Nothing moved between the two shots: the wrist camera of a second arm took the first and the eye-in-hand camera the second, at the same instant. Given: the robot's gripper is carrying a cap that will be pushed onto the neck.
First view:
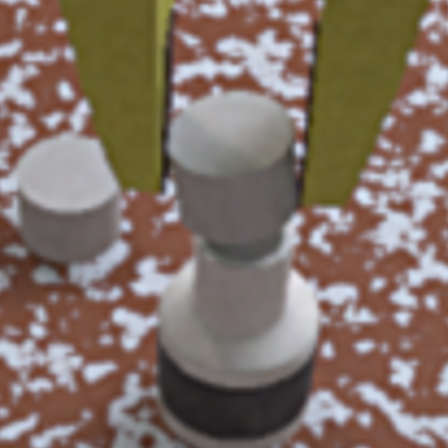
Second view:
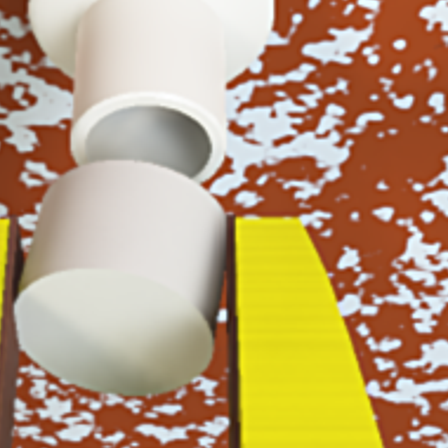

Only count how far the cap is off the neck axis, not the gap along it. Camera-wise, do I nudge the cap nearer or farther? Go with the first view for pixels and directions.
farther
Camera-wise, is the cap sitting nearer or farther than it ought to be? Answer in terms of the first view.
nearer
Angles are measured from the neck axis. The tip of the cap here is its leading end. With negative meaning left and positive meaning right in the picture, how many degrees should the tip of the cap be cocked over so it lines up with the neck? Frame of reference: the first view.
-8°
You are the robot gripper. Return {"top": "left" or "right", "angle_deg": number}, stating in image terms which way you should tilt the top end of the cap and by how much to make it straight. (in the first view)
{"top": "right", "angle_deg": 8}
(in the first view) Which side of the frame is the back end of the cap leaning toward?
Left
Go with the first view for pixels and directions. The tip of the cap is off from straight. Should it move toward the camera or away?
away
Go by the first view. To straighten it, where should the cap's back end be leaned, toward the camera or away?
It should be leaned toward the camera.
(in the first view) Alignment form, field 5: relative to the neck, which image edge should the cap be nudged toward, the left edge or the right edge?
Right edge
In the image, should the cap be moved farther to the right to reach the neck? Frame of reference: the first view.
Yes
